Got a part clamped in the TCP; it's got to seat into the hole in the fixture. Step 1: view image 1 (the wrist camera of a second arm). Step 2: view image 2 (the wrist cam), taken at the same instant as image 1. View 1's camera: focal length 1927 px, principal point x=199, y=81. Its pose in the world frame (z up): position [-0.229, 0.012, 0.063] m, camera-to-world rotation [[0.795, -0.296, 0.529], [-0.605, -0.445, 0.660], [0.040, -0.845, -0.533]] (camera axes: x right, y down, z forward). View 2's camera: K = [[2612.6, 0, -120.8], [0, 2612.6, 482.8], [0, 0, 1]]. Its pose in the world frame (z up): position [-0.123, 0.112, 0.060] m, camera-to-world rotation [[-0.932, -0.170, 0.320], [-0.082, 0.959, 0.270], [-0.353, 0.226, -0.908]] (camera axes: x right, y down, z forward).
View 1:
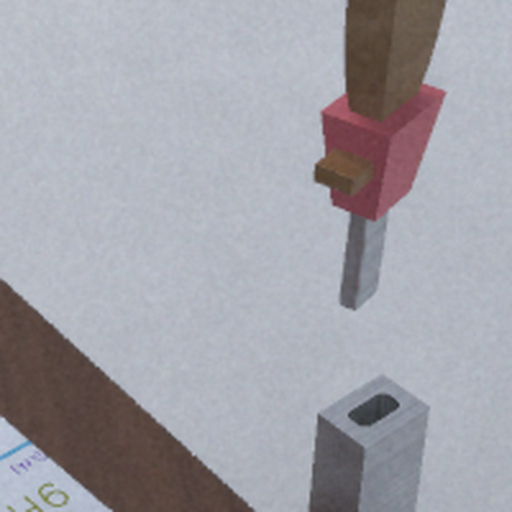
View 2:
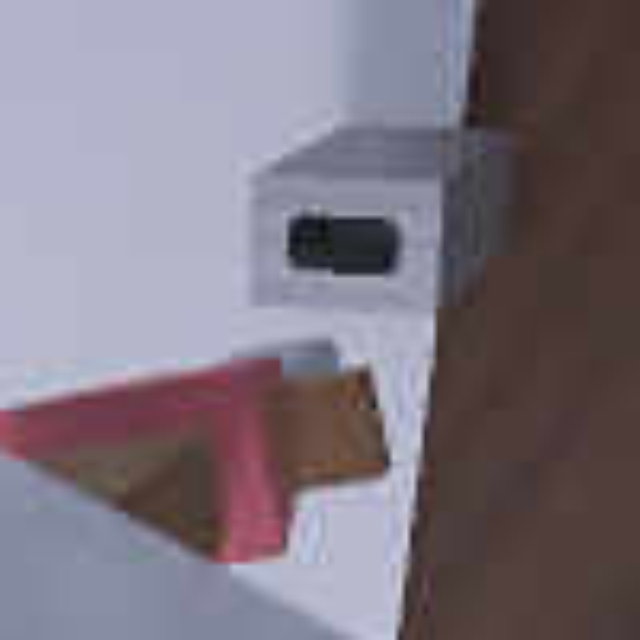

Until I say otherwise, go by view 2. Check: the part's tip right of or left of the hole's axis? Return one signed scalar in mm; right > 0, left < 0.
0.0
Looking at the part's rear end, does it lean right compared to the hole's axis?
No
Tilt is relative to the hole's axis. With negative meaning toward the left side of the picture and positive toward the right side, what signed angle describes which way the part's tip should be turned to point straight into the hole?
-4°
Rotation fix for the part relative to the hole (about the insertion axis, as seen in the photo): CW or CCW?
CW
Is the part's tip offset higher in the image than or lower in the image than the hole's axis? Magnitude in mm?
4.6 mm lower
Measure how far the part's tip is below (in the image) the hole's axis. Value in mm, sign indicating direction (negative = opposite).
4.6
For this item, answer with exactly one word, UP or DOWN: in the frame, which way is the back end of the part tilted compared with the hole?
DOWN
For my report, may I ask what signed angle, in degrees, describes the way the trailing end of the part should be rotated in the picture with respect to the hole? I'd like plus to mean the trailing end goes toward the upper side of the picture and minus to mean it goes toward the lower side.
+2°
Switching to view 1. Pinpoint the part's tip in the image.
x=358, y=296
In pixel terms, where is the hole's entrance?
x=374, y=409
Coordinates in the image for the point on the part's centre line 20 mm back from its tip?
x=377, y=157
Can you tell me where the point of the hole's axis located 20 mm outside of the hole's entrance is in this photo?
x=388, y=284
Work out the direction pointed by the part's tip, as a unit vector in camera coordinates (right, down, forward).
[-0.07, 0.88, 0.47]
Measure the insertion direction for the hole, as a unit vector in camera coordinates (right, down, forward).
[-0.04, 0.84, 0.53]
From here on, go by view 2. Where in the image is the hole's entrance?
x=343, y=245
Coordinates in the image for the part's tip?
x=287, y=364
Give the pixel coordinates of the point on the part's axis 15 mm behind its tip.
x=205, y=424
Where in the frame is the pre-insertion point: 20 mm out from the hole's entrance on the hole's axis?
x=273, y=297
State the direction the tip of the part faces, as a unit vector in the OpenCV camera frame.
[0.42, -0.25, 0.87]
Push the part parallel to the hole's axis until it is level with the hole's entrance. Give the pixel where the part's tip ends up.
x=339, y=319
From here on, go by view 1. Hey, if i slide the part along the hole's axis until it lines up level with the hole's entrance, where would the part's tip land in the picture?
x=347, y=390
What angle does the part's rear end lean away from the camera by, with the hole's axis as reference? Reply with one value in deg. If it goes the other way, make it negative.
4
